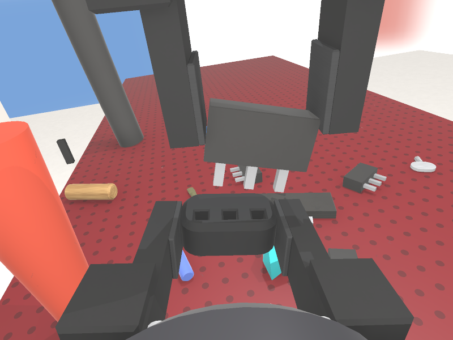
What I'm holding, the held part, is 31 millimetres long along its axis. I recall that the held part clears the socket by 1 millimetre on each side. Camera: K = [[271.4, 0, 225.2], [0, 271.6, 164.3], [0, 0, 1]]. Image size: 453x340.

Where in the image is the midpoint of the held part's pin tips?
(248, 186)
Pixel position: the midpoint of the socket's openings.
(229, 214)
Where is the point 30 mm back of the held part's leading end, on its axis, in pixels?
(262, 111)
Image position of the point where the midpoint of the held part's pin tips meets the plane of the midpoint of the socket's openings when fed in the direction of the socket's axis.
(246, 214)
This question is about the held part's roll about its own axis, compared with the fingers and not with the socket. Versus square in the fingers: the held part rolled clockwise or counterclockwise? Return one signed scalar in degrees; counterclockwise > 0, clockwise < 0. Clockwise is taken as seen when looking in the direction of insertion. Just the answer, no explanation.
1
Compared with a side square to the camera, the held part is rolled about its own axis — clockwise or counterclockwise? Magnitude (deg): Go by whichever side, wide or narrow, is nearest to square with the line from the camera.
Counterclockwise, 12 deg
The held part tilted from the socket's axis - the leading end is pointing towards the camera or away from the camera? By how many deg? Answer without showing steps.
Towards, 5 deg
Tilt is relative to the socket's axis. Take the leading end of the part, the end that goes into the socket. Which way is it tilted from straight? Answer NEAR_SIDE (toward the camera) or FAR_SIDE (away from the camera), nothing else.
NEAR_SIDE
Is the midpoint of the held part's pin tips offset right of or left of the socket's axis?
Right
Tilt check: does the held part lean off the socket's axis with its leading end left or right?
Left
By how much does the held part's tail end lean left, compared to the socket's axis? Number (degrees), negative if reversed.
-7
